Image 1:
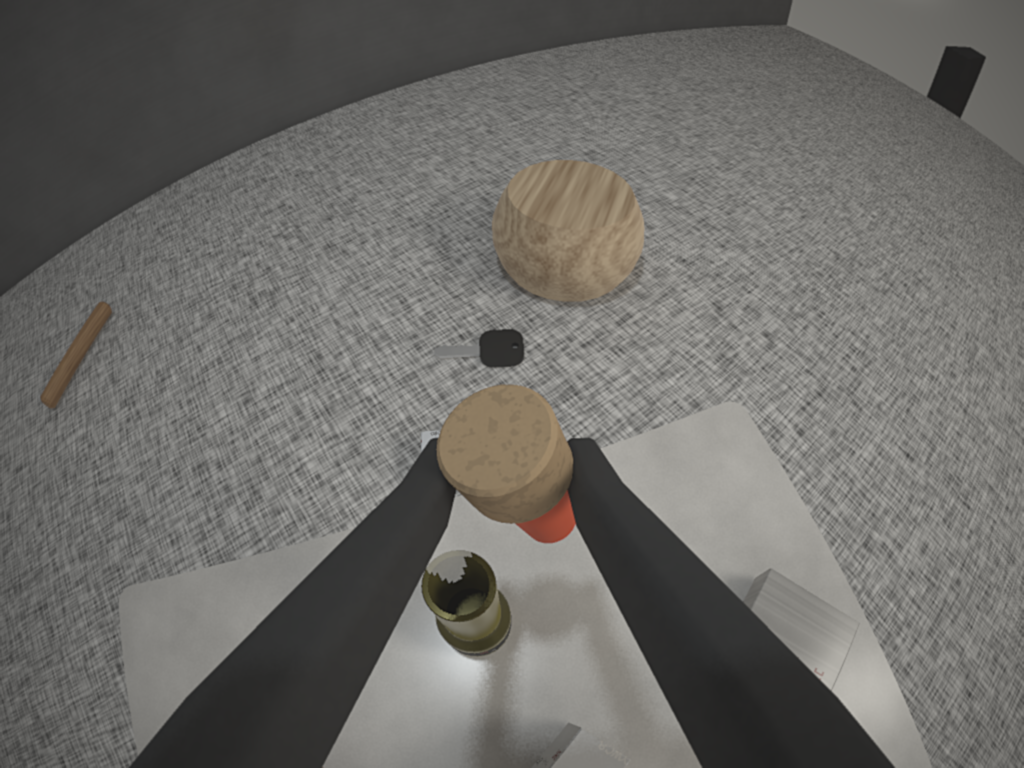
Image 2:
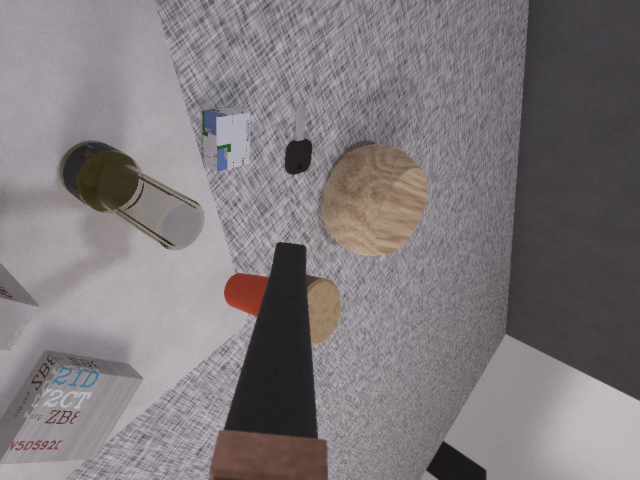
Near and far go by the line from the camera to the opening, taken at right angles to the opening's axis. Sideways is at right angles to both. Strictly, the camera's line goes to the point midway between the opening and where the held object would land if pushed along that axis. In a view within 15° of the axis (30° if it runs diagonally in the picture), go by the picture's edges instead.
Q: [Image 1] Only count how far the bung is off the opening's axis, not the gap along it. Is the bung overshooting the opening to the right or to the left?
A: right

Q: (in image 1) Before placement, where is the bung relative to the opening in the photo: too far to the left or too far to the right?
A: It's too far to the right.

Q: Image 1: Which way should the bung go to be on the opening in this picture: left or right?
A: left

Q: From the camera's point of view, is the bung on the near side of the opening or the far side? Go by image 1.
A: The far side.

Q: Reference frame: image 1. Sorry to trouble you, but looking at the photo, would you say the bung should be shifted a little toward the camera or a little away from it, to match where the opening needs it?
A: toward

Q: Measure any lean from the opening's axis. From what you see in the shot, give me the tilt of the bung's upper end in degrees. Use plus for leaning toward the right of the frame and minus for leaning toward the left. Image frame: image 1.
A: -17°
